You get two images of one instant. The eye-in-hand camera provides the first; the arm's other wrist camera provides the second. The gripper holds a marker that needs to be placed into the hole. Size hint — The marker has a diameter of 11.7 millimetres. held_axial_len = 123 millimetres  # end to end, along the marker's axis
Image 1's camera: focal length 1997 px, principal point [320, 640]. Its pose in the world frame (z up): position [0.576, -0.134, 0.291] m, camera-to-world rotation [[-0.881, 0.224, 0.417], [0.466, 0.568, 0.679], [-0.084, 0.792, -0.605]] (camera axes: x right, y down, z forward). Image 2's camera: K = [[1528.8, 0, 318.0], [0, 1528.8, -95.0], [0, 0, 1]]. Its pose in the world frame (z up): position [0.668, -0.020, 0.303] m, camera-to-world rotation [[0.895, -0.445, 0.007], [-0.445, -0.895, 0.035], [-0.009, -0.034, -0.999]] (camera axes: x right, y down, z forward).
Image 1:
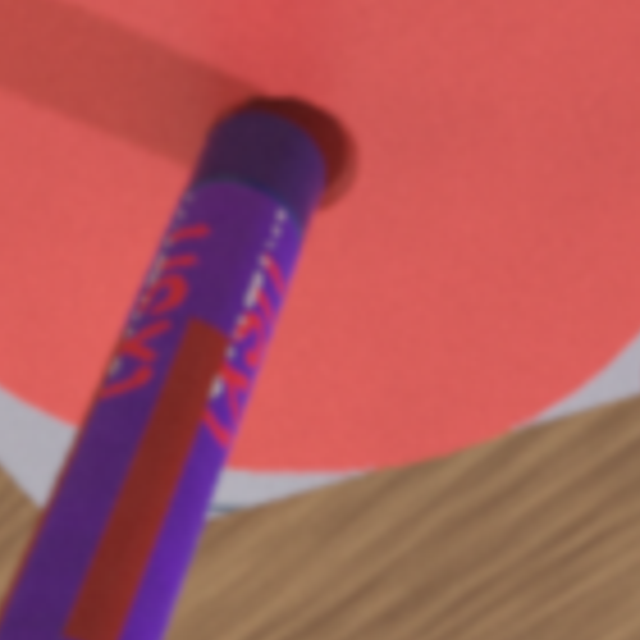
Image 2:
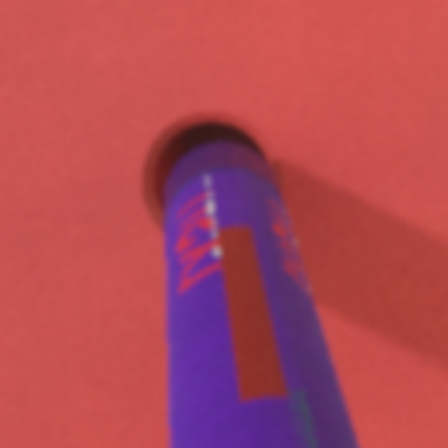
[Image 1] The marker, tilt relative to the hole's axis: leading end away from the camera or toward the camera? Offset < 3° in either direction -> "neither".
Away

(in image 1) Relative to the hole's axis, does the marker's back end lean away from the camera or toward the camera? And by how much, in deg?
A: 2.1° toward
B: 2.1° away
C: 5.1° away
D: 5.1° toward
D

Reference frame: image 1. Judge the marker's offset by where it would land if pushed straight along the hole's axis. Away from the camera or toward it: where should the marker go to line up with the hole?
Away from it

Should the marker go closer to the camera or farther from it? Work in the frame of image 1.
Farther

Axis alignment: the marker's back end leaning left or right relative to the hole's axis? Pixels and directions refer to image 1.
Left
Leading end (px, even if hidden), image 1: [265, 162]
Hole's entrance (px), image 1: [281, 157]
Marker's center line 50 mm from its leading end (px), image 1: [118, 530]
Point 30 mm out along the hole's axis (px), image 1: [247, 389]
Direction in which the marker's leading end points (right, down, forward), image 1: [0.20, -0.71, 0.67]
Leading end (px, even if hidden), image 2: [221, 196]
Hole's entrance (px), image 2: [211, 181]
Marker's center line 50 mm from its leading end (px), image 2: [252, 385]
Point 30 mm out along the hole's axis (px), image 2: [183, 233]
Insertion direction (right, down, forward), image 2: [0.01, 0.03, 1.00]
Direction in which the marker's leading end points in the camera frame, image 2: [-0.11, -0.07, 0.99]
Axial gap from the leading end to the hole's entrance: 2 mm
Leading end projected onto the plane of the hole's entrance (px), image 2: [223, 193]
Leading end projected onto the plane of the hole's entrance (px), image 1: [267, 146]
